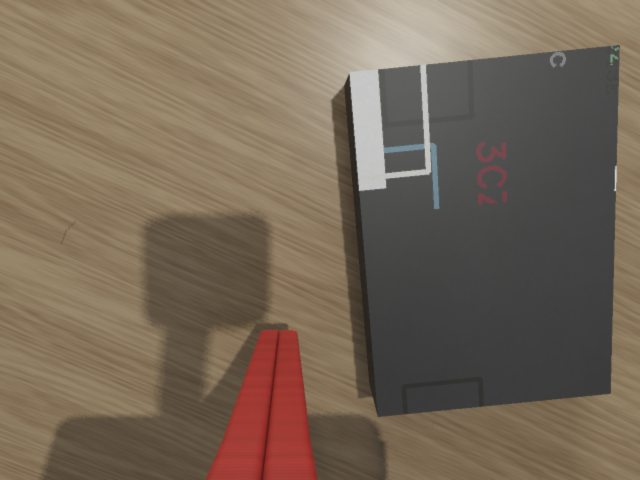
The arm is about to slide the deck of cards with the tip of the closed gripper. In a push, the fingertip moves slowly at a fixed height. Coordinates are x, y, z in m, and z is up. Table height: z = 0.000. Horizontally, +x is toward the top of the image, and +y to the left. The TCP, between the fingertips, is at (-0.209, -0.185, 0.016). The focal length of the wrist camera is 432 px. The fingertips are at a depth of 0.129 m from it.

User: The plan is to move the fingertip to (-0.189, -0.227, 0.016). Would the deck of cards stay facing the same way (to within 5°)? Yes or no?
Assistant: Yes

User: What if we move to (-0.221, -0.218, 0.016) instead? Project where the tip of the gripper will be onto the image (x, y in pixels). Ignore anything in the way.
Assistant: (388, 372)
